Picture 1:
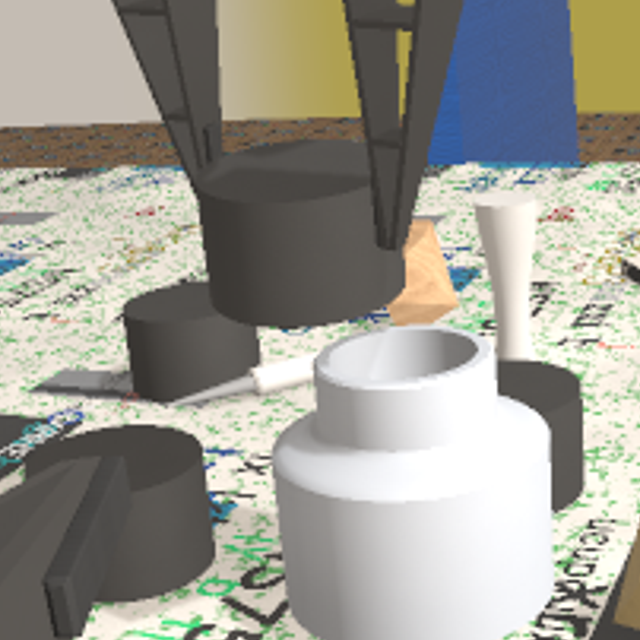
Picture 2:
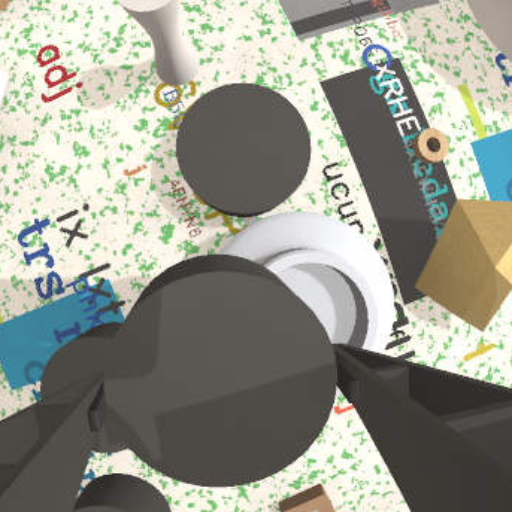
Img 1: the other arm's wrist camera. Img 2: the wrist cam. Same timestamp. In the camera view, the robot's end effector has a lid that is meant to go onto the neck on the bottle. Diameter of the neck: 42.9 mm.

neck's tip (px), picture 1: [403, 353]
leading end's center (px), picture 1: [308, 288]
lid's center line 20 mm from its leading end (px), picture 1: [300, 210]
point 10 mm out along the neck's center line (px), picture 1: [399, 312]
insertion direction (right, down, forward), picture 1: [0.10, 0.96, 0.25]
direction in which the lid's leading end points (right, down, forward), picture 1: [0.10, 0.93, 0.35]
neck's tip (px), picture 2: [310, 323]
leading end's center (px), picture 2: [216, 344]
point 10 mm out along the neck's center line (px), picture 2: [315, 330]
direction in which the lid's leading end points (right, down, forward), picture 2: [0.05, -0.20, 0.98]
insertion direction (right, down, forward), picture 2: [0.13, -0.13, 0.98]
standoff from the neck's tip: 13.1 mm
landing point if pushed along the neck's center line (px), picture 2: [218, 334]
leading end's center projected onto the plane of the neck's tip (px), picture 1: [313, 339]
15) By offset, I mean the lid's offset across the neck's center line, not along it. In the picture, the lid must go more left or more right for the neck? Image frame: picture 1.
More right
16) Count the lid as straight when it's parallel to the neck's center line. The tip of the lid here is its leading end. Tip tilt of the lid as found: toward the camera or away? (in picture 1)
As found, the tip is tilted 6° away from the camera.
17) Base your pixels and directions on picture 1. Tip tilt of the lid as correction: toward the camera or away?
As correction, the tip should be tilted 6° toward the camera.
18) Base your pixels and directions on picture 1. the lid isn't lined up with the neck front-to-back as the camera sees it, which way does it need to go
forward, toward the camera
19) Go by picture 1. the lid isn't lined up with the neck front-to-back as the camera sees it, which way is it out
back, away from the camera
